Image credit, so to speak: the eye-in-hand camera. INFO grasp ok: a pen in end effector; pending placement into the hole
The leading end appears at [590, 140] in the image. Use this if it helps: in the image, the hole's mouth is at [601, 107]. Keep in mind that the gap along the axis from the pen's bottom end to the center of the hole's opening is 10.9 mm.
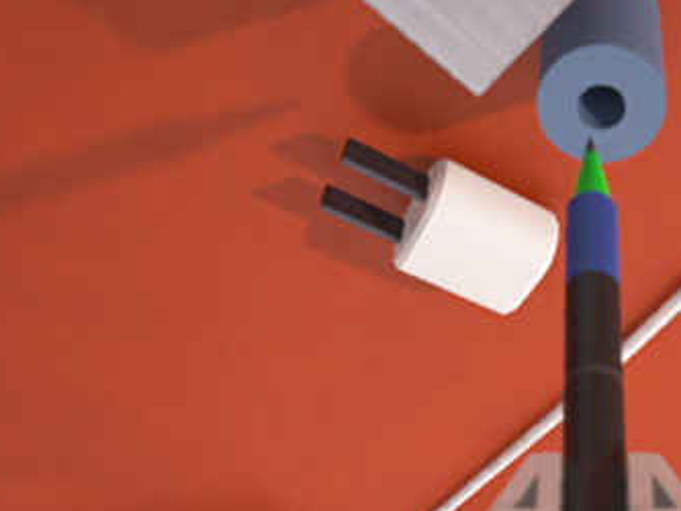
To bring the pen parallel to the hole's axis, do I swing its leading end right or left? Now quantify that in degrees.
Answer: right, 1°
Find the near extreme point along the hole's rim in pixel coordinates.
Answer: [601, 84]
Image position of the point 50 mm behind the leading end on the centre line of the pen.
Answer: [593, 401]
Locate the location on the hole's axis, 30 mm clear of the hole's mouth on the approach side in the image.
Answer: [602, 236]
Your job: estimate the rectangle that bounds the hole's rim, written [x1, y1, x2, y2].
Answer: [576, 84, 626, 129]
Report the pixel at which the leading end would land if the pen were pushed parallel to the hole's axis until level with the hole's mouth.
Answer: [590, 96]
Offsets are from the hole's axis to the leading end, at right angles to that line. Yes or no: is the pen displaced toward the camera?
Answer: Yes
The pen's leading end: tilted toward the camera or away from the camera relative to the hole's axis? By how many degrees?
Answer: 0°
